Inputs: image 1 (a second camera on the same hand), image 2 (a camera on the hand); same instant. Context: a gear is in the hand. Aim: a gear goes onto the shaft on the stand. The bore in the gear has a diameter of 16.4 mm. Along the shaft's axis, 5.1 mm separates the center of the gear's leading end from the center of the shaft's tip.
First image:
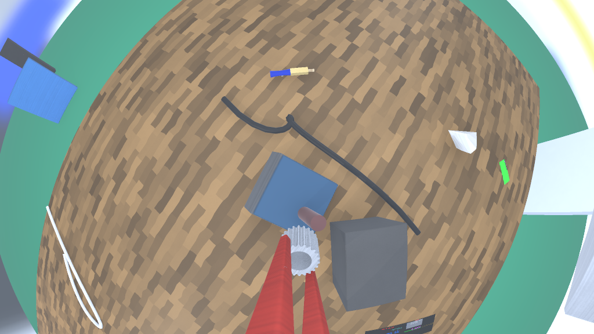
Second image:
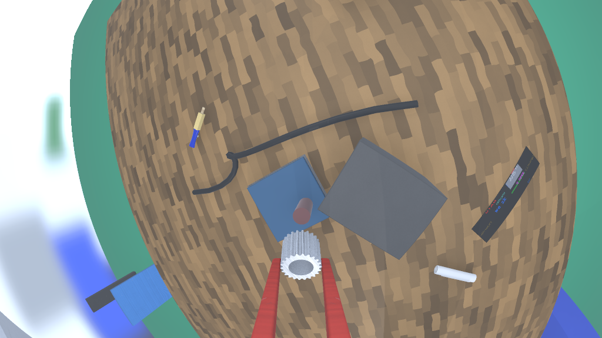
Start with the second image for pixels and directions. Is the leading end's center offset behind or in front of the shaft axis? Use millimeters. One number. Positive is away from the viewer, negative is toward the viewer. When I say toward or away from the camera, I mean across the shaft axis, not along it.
19
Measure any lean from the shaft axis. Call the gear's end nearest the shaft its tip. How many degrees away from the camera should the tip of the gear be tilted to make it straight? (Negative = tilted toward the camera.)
19°
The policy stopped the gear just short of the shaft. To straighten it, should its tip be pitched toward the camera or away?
Its tip should be pitched away from the camera.
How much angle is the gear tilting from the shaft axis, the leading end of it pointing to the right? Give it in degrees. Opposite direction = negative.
-11
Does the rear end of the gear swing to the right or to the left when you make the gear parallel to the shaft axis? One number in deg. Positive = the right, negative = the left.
-11
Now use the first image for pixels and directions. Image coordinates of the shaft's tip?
[318, 223]
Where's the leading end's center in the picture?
[299, 241]
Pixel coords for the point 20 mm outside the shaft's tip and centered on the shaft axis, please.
[328, 229]
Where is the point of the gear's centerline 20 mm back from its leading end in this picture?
[298, 257]
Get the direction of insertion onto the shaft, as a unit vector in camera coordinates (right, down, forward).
[-0.24, 0.02, 0.97]
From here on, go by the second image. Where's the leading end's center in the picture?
[300, 243]
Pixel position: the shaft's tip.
[301, 216]
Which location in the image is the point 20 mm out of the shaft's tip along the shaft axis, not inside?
[298, 224]
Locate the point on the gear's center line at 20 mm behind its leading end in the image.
[300, 263]
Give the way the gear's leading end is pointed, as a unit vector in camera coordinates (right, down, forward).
[0.00, -0.40, 0.92]
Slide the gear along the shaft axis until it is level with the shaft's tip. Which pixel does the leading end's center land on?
[301, 241]
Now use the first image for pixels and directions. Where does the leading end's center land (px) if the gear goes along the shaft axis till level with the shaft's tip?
[297, 238]
